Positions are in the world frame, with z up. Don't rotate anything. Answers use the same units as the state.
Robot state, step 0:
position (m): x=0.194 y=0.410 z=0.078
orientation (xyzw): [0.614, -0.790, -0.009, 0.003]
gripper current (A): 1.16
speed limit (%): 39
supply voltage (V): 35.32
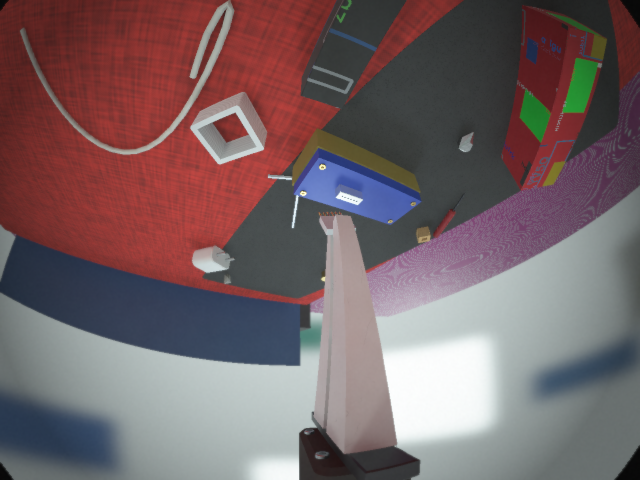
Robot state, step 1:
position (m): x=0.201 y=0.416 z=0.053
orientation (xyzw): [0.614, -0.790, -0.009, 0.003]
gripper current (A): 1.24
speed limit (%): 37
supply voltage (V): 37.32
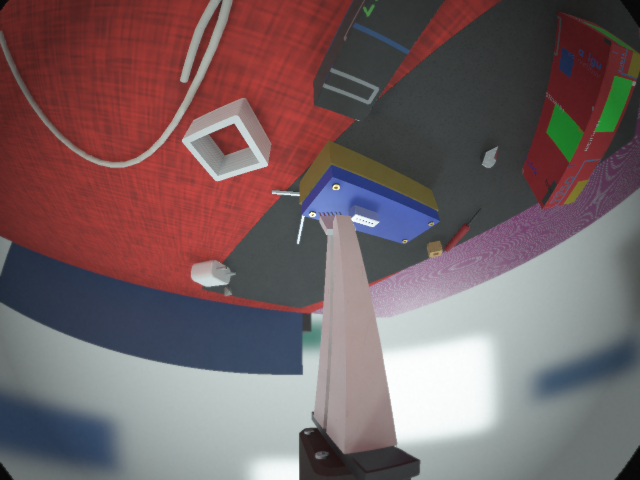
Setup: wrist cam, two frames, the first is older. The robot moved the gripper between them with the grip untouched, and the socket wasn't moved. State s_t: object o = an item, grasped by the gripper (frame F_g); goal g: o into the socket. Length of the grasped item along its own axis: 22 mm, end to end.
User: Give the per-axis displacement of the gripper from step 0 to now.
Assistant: x=0.007 y=0.006 z=-0.025

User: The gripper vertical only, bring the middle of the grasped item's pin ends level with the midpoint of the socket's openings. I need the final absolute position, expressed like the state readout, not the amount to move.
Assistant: x=0.201 y=0.416 z=0.052
